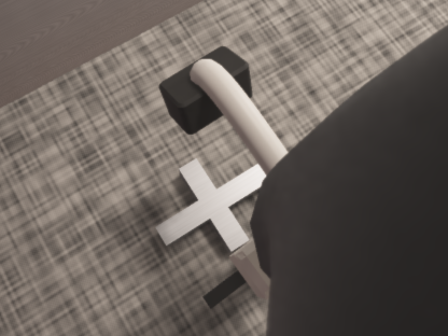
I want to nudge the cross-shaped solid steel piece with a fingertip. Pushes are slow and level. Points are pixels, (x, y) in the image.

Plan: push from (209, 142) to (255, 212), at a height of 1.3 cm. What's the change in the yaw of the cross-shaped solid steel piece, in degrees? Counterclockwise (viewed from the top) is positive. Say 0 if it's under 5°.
-42
